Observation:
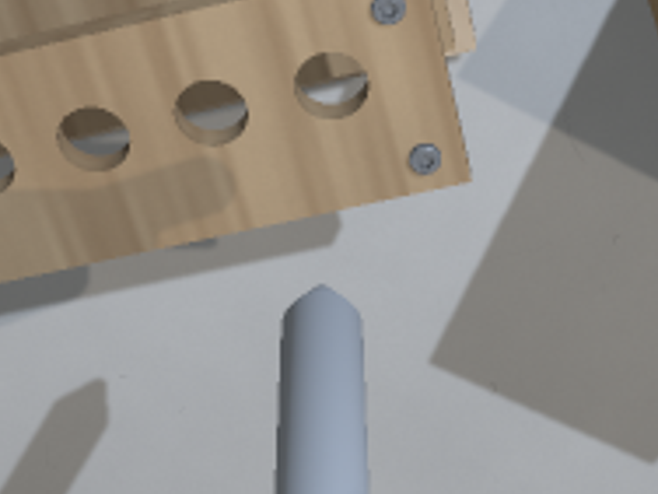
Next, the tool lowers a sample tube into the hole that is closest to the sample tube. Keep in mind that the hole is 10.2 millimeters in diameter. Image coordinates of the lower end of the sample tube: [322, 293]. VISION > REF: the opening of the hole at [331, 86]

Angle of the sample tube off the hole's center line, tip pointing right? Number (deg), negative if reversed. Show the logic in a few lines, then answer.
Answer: Tip at [322, 293]
30 mm back along its center line: [322, 430]
If it were straight, that would be at [321, 455]
The difference has a component of 0.8 px right
At about 9.57 px/mm, that's 0.8 / 9.57 = 0.1 mm
Its back end leans asin(0.1 / 30) = 0° that way
Final answer: 0
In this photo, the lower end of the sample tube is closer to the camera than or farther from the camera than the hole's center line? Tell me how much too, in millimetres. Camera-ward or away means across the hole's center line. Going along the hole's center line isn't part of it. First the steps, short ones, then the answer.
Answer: Tip at [322, 293], hole at [331, 86]
Gap along the axis ≈ 42.1 mm
Pushed straight in, it lands at [322, 118]
Its miss has a component of 32.3 px farther from the camera
Scale that way ≈ 6.62 px/mm
Offset = 32.3 / 6.62 = 4.9 mm
Final answer: Farther, 4.9 mm
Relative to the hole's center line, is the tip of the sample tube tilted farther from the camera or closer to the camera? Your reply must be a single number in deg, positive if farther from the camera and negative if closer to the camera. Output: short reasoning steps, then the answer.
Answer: Tip at [322, 293]
30 mm back along its center line: [322, 430]
If it were straight, that would be at [321, 455]
The difference has a component of 24.3 px closer to the camera
At about 7.42 px/mm, that's 24.3 / 7.42 = 3.3 mm
Its back end leans asin(3.3 / 30) = 6° that way, so its tip points farther from the camera
Final answer: 6
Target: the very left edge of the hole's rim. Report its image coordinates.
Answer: [293, 86]
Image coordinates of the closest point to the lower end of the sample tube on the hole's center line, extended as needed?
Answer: [331, 258]
